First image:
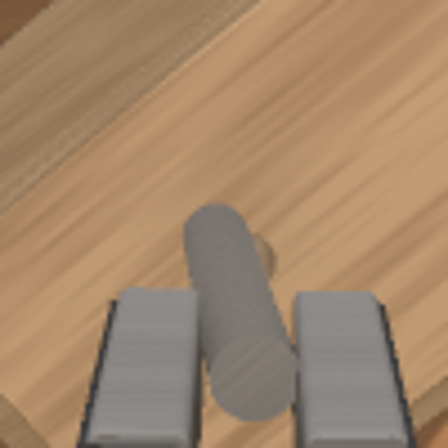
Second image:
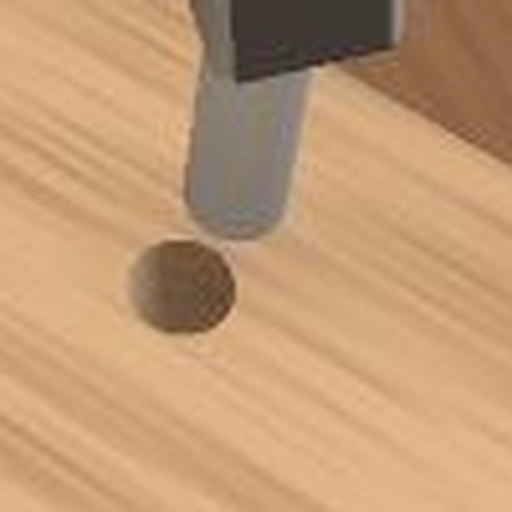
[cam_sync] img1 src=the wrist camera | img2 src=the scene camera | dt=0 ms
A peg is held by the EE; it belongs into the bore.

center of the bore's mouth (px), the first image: (242, 262)
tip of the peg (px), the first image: (215, 236)
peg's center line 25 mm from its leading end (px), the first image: (227, 279)
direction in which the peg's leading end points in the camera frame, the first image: [-0.22, -0.20, 0.95]
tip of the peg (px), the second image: (234, 194)
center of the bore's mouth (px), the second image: (181, 287)
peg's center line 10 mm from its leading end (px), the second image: (243, 141)
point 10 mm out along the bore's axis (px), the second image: (180, 232)
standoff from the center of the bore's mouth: 7.2 mm
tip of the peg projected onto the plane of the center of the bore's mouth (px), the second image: (234, 234)
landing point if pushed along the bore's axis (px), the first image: (215, 222)
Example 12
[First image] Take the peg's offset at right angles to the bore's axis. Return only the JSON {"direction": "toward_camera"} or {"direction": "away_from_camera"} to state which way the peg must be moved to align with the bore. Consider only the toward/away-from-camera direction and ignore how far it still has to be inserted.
{"direction": "away_from_camera"}
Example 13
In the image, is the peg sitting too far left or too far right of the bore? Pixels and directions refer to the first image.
Left
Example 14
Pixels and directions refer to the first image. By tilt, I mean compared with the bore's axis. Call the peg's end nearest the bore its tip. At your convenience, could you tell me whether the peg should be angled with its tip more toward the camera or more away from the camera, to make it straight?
Toward
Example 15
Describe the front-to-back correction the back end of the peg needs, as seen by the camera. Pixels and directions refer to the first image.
Leaning away from the camera
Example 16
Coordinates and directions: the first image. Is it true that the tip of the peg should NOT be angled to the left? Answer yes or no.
yes
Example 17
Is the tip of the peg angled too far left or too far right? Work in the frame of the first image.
Too far left
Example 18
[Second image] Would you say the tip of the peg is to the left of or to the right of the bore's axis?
right
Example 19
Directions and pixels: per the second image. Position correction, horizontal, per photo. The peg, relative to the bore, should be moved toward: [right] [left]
Left
